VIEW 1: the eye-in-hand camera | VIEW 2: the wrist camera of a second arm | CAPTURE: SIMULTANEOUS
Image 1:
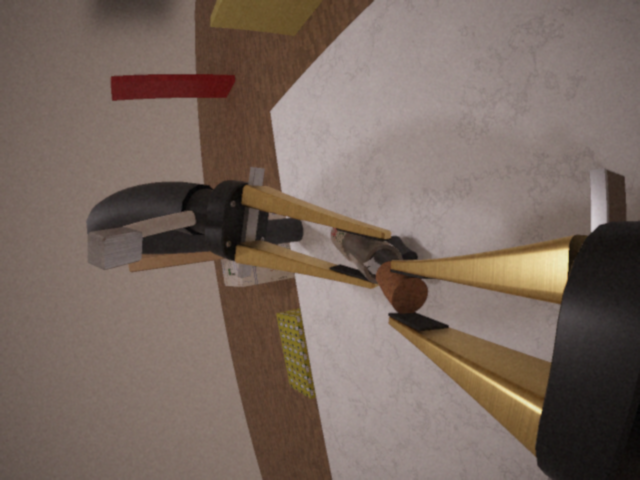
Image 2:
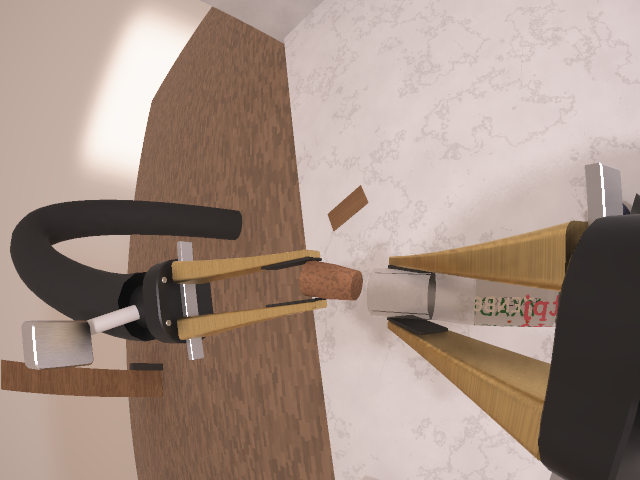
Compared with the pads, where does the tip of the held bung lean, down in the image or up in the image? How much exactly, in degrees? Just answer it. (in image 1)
17° up

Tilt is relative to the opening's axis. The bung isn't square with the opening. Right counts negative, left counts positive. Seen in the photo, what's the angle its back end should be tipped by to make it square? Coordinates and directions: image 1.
2°

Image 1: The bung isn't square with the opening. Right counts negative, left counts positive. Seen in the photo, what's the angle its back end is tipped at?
-2°

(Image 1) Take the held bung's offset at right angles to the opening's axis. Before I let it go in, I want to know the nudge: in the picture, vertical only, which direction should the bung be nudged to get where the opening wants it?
Up

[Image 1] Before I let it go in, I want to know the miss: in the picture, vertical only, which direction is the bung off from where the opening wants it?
Down

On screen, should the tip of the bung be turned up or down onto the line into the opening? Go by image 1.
down

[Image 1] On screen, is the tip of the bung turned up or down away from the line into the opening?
up
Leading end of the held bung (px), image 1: (388, 274)
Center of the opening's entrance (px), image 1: (383, 264)
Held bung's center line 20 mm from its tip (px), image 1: (401, 287)
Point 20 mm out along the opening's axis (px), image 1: (394, 274)
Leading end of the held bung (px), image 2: (356, 285)
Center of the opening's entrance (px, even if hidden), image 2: (374, 291)
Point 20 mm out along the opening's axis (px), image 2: (342, 289)
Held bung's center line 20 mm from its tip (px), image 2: (326, 280)
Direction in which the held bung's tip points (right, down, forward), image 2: [0.87, 0.09, -0.49]
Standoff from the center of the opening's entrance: 11 mm
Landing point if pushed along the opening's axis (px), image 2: (374, 286)
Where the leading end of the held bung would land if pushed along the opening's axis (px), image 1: (383, 269)
